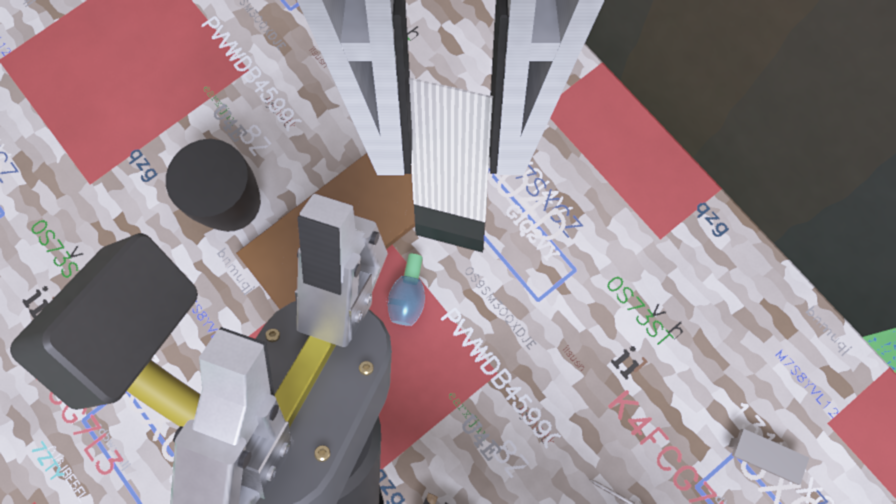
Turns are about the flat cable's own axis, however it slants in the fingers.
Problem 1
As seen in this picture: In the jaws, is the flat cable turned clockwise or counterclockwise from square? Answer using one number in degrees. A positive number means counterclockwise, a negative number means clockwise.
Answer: -18
